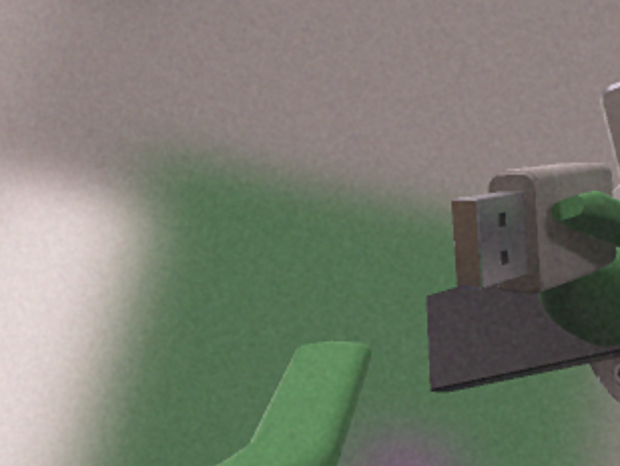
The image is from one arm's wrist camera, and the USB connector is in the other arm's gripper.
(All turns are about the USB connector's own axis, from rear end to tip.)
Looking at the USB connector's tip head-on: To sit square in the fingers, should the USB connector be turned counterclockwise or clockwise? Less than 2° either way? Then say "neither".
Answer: Counterclockwise
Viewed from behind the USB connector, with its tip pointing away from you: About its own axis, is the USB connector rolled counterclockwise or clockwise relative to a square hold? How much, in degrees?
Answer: Counterclockwise, 16°
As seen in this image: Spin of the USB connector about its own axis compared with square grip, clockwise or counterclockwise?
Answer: Clockwise
